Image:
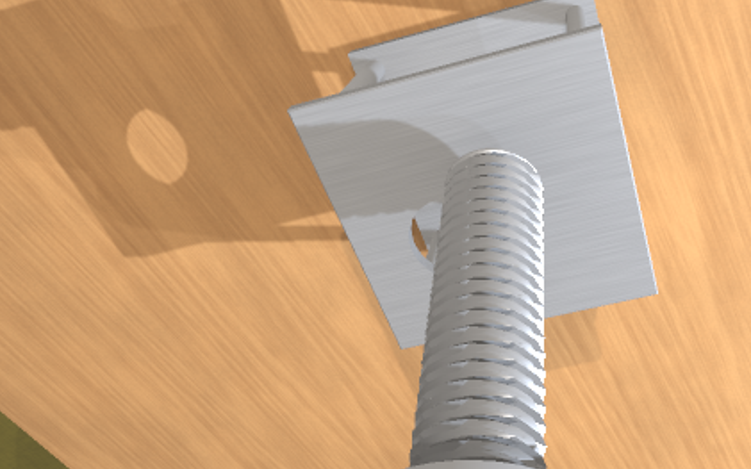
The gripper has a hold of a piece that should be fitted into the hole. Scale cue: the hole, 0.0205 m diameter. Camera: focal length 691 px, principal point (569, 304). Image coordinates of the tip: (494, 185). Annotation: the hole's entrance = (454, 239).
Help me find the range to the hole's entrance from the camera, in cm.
15.9 cm
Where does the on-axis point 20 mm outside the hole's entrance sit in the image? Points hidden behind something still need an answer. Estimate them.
(442, 285)
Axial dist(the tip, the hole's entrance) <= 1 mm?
no
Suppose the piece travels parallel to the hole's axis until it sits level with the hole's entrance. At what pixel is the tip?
(497, 168)
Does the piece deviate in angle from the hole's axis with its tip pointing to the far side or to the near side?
near side
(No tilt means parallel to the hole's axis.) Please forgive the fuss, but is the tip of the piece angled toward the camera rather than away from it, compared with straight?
Yes
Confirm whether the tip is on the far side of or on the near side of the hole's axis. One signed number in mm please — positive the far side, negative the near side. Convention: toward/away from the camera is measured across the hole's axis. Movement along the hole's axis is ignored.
-19.3
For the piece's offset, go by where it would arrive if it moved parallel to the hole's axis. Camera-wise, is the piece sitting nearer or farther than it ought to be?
nearer
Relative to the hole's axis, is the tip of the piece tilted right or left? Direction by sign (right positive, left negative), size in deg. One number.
-5.6
